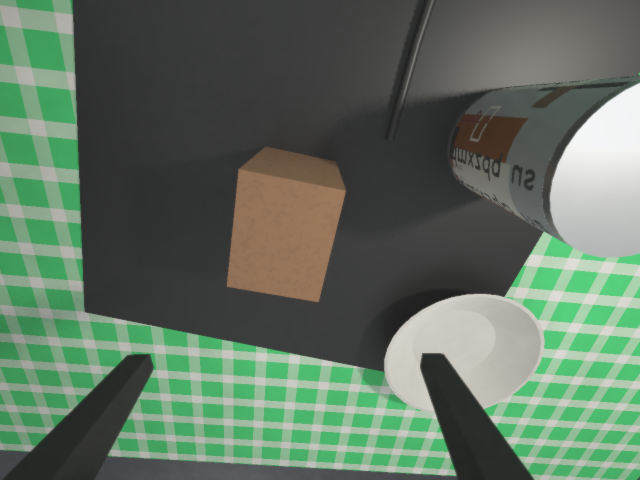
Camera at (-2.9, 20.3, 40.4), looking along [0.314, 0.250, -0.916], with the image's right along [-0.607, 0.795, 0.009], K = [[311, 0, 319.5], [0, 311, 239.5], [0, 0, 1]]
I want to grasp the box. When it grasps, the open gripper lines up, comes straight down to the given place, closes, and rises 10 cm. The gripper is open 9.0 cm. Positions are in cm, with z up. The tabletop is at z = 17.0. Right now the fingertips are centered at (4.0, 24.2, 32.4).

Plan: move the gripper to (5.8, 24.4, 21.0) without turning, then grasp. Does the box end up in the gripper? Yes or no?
Yes
